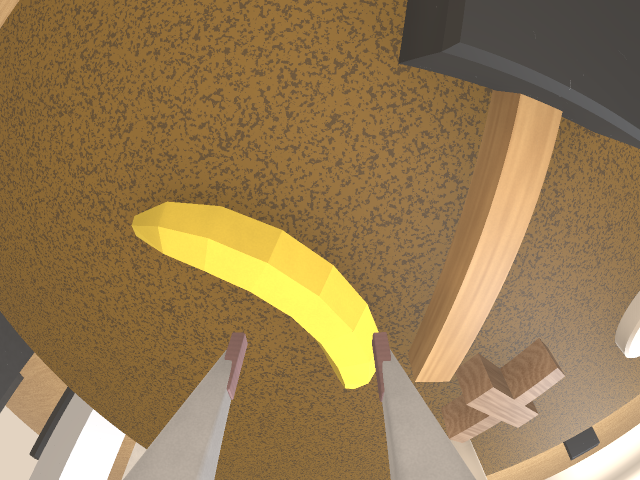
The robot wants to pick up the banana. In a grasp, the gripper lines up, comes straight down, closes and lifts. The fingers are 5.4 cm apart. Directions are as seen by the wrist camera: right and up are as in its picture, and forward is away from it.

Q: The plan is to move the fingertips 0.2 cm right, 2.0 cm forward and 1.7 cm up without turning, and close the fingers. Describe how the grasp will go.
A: It's held firmly, and lifts cleanly.

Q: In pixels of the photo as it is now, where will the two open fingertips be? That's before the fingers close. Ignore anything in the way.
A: (258, 293) and (370, 291)

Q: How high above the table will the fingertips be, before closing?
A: 0.6 cm

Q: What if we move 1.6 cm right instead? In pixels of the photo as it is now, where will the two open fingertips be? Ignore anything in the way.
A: (283, 339) and (408, 336)

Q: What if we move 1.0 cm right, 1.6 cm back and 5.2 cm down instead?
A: (269, 457) and (393, 456)

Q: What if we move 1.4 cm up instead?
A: (245, 307) and (373, 306)
